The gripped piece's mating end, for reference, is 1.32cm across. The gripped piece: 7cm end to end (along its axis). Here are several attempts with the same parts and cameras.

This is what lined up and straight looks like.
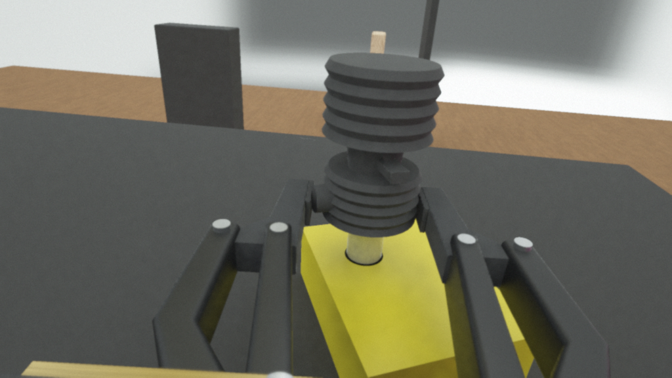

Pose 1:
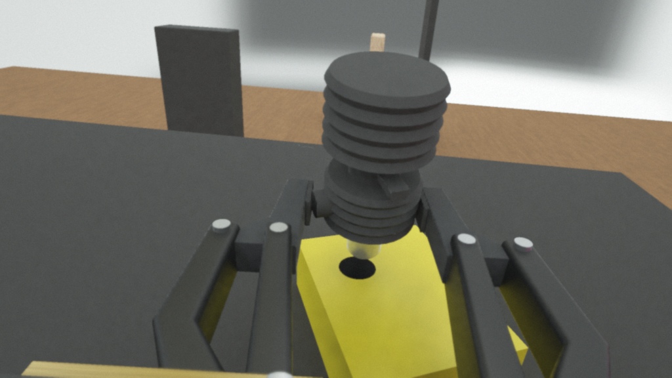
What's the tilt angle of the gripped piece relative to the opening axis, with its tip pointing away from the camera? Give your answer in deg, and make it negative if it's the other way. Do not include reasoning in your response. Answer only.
11
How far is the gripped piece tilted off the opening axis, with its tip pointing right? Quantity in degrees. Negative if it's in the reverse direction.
-1
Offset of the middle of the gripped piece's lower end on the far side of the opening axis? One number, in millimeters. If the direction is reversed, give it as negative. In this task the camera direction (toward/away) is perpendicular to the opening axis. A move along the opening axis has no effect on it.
3
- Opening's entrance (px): [357, 267]
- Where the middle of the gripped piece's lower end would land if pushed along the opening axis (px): [361, 262]
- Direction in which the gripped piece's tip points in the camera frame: [-0.06, 0.79, 0.61]

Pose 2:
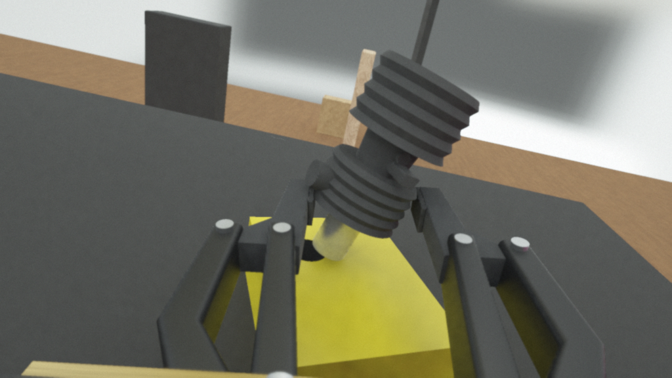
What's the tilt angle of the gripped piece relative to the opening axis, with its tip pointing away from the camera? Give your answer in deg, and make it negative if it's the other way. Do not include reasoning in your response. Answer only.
-6
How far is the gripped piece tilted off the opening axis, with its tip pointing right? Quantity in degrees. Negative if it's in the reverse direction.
-17
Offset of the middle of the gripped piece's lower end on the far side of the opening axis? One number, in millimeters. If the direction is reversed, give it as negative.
0
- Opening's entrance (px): [307, 249]
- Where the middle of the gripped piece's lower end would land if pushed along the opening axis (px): [326, 254]
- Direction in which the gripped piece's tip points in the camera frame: [-0.48, 0.83, 0.29]

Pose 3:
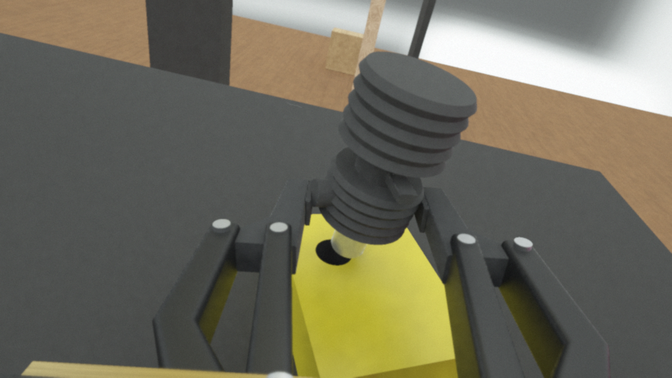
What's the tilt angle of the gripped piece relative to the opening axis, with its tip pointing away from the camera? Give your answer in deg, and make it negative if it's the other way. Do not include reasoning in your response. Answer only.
2
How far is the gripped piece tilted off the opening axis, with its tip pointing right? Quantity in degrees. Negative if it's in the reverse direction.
-6
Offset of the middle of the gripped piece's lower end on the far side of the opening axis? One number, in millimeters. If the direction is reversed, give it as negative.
1
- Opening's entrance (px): [333, 252]
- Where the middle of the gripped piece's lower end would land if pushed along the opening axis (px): [345, 253]
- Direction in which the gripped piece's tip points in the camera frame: [-0.28, 0.77, 0.58]
